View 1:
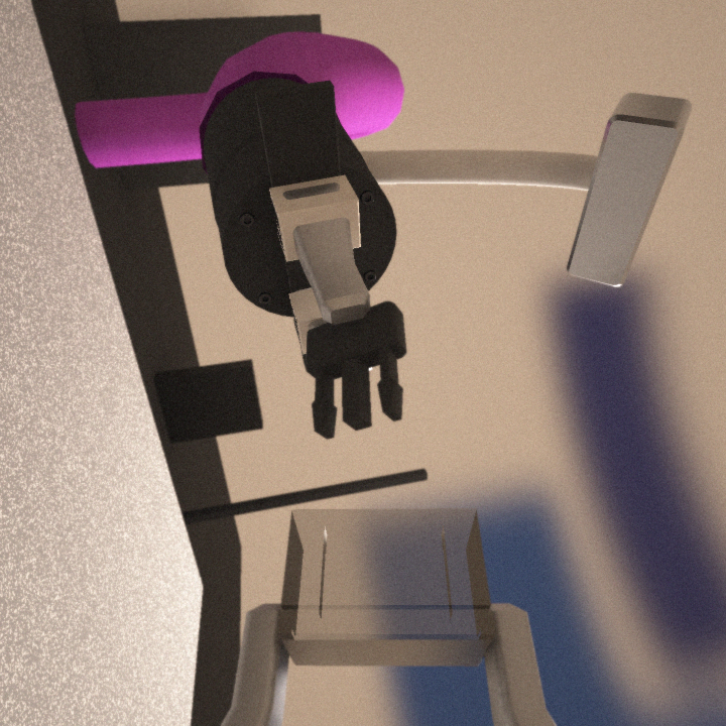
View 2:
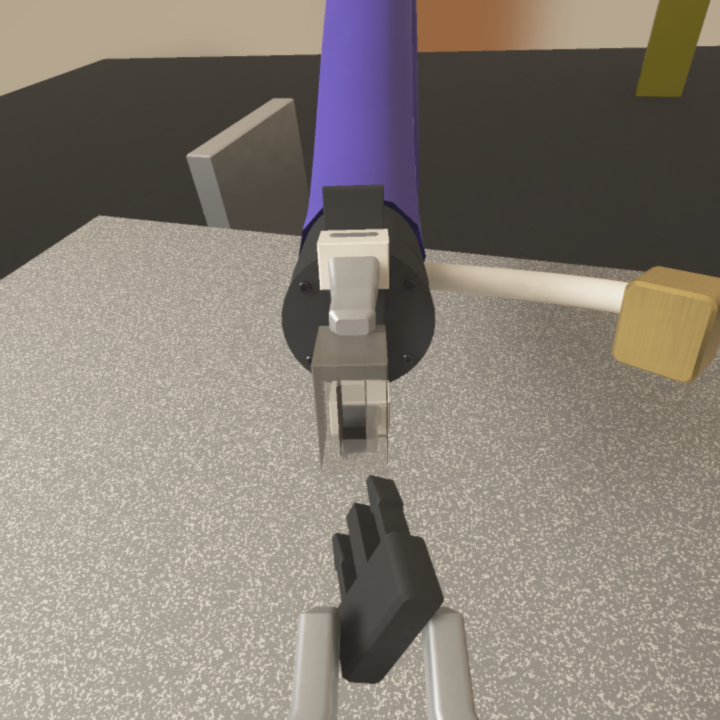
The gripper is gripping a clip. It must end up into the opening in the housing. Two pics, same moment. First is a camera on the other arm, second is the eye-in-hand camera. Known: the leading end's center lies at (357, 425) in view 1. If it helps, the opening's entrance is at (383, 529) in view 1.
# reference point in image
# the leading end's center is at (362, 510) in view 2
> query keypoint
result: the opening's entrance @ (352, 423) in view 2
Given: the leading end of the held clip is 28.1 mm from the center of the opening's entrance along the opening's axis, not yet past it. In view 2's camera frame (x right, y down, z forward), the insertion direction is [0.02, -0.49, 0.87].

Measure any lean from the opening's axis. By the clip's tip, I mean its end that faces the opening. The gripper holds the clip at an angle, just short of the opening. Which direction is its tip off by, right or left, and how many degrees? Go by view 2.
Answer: Left, 11 degrees

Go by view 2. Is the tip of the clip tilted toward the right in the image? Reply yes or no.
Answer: no

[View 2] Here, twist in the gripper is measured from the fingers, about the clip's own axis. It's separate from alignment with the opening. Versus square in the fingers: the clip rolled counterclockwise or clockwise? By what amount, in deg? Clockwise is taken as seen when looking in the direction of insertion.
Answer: 27° clockwise

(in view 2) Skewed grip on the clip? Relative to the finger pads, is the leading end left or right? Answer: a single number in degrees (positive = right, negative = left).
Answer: -11

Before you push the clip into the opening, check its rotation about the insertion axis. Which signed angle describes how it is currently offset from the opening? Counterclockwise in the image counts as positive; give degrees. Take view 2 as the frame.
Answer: -27°

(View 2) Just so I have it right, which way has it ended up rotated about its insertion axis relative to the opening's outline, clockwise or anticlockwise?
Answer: Clockwise

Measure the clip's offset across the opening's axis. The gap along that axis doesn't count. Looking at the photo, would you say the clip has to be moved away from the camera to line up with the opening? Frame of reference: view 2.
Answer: No

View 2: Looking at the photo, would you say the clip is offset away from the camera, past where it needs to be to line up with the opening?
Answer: Yes

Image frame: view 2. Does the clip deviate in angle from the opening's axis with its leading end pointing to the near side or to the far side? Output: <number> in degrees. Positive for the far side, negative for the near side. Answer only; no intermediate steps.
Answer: -2

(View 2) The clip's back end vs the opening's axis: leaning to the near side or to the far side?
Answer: Far side
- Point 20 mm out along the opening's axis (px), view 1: (382, 457)
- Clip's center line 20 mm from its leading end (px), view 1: (355, 362)
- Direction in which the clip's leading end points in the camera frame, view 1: [0.03, 0.84, -0.54]
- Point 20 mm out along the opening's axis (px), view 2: (349, 469)
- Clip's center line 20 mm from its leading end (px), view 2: (377, 578)
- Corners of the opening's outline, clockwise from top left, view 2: (335, 385), (364, 384), (367, 459), (340, 459)
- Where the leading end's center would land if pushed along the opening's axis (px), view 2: (363, 441)
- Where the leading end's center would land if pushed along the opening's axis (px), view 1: (355, 523)

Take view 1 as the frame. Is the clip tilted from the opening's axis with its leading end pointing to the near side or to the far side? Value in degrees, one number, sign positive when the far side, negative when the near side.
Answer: 11

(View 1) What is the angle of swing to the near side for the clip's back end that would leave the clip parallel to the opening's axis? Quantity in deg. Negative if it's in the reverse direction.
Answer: -11

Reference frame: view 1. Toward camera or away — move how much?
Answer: 3.0 mm away from the camera.

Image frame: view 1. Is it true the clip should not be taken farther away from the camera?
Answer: No
